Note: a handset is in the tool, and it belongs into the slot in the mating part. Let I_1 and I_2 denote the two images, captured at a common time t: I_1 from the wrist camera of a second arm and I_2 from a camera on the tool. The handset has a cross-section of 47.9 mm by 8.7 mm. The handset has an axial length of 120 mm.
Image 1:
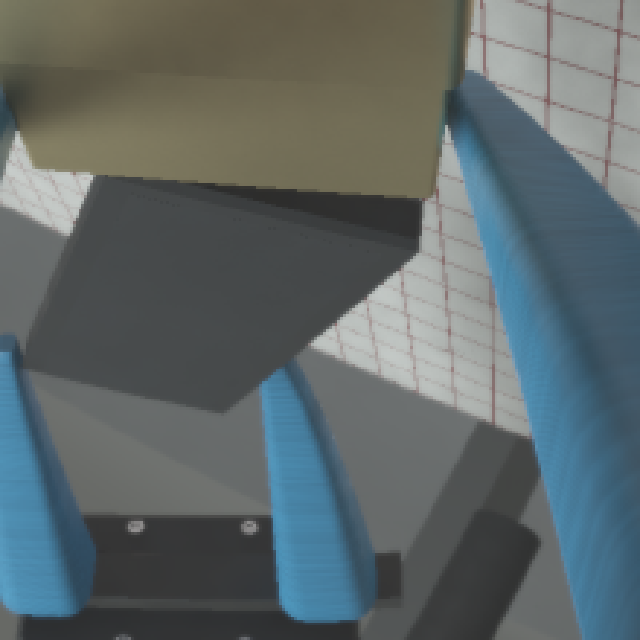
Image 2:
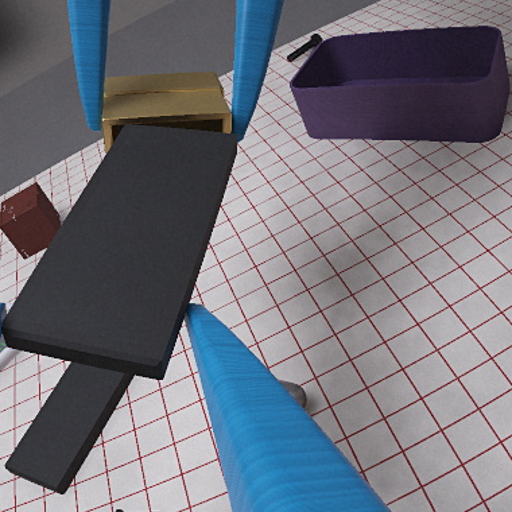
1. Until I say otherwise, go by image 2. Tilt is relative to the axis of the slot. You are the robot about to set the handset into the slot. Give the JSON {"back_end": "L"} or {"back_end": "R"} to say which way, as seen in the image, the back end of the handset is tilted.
{"back_end": "L"}

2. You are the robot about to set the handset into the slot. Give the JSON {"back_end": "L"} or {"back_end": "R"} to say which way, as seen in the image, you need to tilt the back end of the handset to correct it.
{"back_end": "R"}

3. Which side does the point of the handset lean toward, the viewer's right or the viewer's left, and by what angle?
The viewer's right, 20°

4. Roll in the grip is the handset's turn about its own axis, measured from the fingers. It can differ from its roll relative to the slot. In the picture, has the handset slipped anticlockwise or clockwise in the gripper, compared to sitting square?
anticlockwise

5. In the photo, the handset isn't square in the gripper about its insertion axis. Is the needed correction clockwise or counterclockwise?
Clockwise

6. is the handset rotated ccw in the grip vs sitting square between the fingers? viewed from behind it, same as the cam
yes

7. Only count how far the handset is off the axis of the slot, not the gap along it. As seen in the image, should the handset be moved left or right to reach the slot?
Left

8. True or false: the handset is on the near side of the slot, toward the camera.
True

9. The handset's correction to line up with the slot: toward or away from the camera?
Away
